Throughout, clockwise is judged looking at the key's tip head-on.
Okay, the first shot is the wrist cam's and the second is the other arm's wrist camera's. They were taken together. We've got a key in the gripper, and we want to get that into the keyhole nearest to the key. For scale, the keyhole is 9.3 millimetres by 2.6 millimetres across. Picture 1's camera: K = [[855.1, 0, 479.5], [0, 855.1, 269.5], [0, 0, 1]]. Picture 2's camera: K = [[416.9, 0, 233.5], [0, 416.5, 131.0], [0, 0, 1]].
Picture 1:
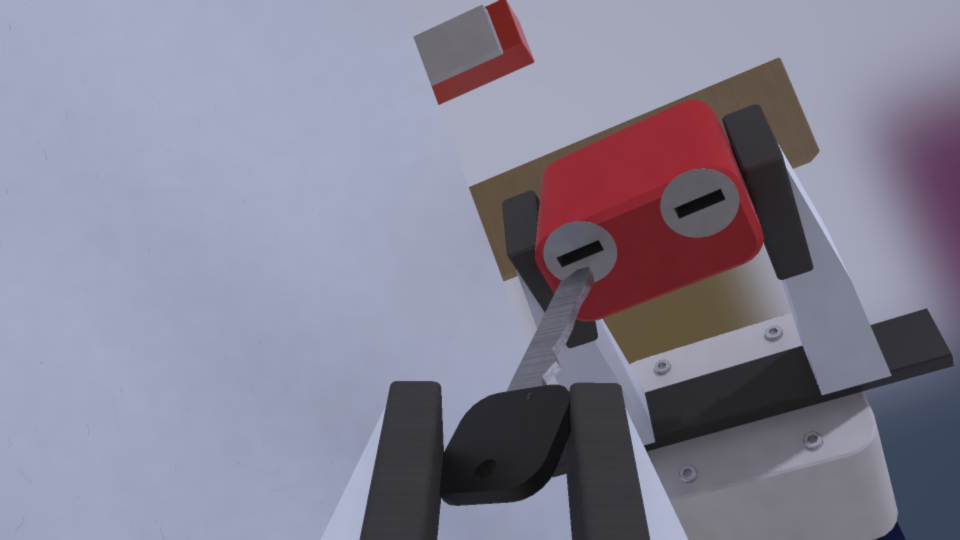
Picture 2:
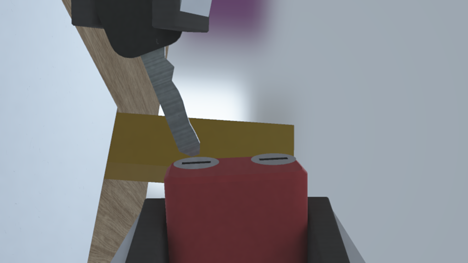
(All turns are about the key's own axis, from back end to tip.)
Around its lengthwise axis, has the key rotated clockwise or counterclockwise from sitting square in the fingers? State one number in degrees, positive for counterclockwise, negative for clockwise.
-32

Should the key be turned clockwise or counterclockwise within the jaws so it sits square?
counterclockwise
